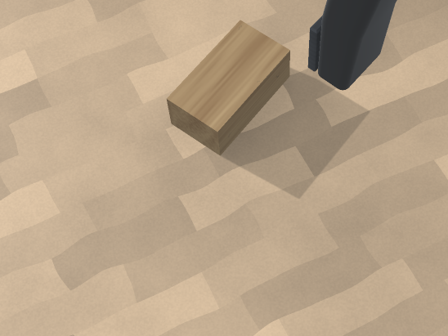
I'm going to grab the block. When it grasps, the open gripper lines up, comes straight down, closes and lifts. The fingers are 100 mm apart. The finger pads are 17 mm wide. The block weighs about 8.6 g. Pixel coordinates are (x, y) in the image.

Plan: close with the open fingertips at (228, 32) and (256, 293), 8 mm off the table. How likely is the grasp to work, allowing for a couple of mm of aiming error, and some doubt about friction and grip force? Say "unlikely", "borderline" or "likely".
borderline
